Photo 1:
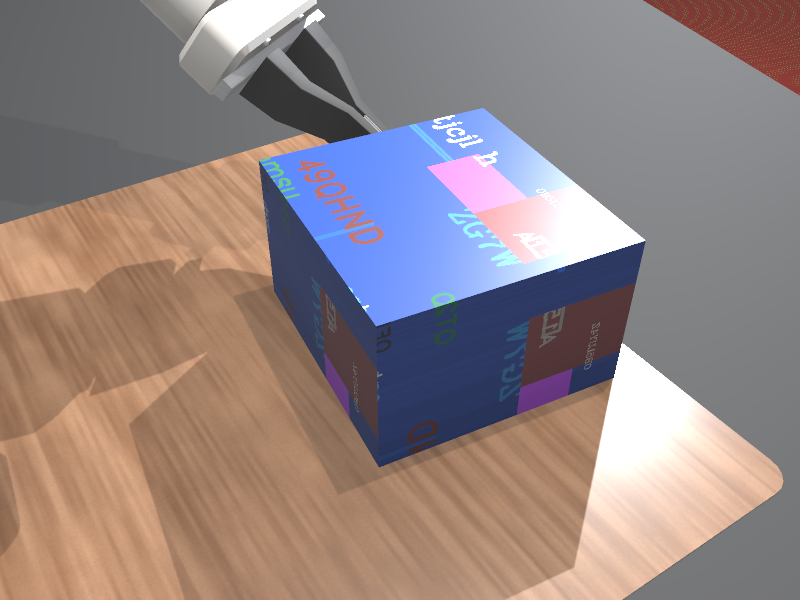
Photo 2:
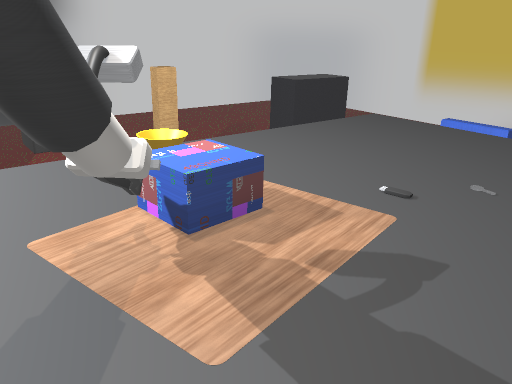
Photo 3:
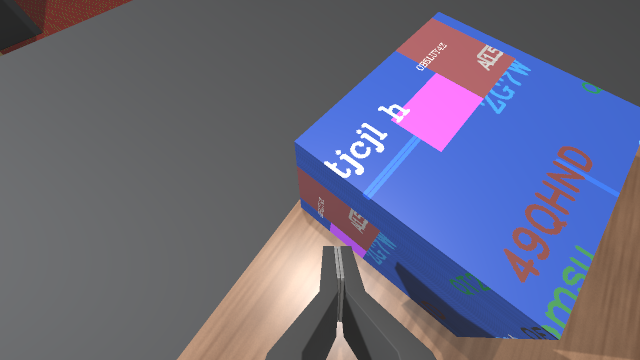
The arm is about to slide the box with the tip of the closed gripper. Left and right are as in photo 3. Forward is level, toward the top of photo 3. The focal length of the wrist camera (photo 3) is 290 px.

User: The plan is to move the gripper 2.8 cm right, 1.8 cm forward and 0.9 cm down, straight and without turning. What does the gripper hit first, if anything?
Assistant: The box

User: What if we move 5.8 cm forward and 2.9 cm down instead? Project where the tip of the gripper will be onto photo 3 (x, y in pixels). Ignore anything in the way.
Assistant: [330, 183]

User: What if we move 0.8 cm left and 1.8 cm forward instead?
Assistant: [319, 229]

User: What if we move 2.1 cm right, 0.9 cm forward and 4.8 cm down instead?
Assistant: [365, 266]

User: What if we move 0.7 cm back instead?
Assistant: [336, 283]

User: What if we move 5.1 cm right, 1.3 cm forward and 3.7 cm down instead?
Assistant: [417, 257]

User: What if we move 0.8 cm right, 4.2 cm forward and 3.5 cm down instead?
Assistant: [343, 209]

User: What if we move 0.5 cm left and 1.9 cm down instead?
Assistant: [323, 274]
